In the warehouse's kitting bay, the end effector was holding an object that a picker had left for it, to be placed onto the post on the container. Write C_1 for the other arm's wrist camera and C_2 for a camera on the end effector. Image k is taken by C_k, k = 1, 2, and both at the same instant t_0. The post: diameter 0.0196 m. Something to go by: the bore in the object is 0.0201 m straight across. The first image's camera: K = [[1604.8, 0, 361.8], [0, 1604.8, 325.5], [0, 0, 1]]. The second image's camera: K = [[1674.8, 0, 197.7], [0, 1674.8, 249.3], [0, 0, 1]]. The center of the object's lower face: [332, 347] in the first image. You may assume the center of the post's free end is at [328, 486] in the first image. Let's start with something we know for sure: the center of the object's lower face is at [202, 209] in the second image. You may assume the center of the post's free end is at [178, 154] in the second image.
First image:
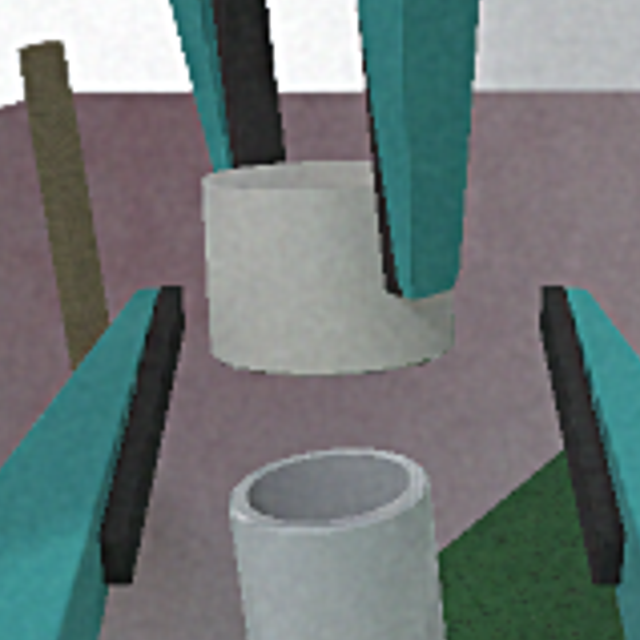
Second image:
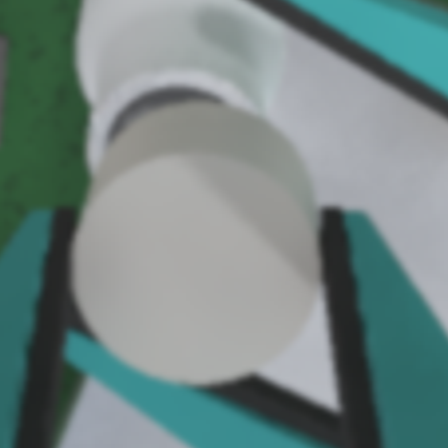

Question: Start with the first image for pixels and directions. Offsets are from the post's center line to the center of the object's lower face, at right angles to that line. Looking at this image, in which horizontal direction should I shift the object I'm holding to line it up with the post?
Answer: To the left.
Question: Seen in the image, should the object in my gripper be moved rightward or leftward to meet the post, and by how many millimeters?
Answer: Leftward, 2 mm
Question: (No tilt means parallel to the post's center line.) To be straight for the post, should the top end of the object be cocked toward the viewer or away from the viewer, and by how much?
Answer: Toward the viewer, 5°
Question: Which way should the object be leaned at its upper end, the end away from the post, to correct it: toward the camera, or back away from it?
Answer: Toward the camera
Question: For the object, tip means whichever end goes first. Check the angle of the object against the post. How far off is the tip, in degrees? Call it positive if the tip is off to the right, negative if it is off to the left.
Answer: -5°
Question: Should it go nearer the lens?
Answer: No
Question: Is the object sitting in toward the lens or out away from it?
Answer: in
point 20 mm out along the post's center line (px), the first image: [304, 289]
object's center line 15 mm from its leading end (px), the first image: [327, 187]
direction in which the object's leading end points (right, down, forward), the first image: [0.03, 0.98, 0.21]
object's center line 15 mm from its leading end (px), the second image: [196, 266]
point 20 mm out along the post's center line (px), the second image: [176, 242]
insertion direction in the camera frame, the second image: [0.00, -0.48, 0.88]
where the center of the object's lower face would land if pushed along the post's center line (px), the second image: [202, 147]
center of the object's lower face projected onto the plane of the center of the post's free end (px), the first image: [349, 491]
